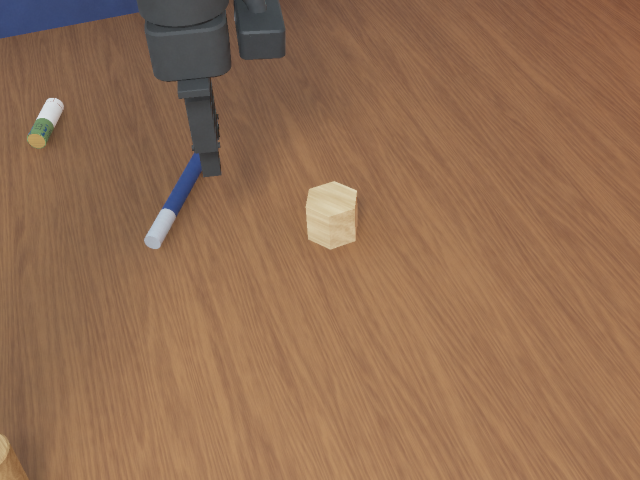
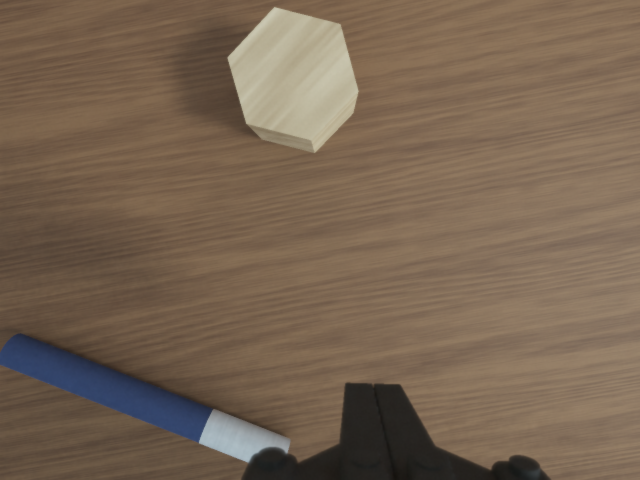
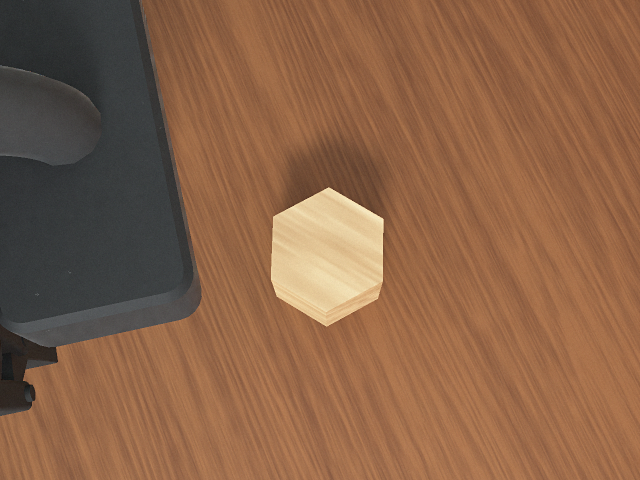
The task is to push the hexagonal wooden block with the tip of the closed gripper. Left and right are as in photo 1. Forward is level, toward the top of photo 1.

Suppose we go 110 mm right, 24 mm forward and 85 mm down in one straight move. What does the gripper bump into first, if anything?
The hexagonal wooden block
